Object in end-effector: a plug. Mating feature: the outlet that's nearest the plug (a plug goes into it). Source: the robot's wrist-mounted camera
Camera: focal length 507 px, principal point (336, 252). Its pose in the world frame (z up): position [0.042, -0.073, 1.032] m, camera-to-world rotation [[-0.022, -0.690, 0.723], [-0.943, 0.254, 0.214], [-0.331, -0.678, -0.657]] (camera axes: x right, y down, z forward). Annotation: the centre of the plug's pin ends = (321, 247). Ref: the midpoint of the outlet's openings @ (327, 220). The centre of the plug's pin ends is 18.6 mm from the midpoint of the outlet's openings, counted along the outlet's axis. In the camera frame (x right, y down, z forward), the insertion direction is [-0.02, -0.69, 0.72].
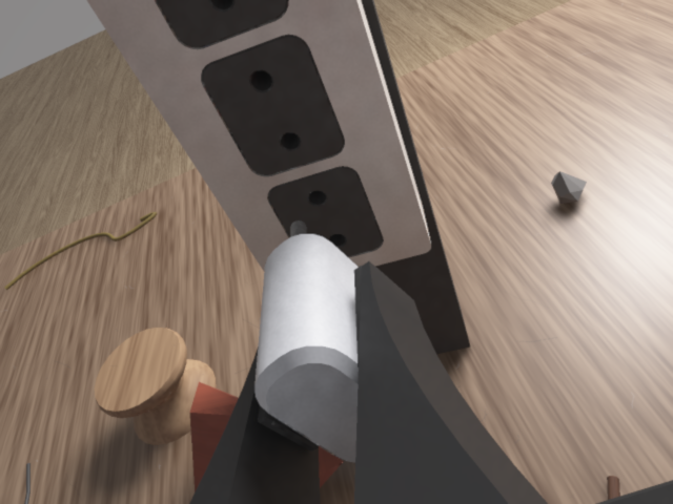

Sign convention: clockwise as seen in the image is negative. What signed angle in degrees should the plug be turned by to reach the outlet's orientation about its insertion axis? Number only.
-22
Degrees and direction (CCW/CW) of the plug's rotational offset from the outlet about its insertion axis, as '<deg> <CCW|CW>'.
22 CCW
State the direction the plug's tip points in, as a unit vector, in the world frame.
[0.97, 0.13, -0.20]
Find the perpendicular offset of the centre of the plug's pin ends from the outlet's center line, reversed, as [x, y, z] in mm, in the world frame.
[0.0, 0.1, -5.8]
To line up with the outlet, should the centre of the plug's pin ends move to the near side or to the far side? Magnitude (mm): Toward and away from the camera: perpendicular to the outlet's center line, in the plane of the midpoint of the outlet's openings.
Far side, 5.5 mm
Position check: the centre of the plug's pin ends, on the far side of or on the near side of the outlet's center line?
Near side
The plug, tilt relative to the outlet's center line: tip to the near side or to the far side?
Far side
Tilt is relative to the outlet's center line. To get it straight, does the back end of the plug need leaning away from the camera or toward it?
Away from the camera
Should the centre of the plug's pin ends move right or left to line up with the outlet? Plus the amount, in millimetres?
Right, 1.9 mm
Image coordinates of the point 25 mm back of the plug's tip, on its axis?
(327, 297)
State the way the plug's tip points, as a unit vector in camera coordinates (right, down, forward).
[-0.08, -0.51, 0.86]
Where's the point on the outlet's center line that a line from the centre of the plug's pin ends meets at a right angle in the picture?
(328, 260)
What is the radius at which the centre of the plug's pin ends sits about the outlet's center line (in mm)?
5.8 mm
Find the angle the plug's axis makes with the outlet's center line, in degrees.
14°
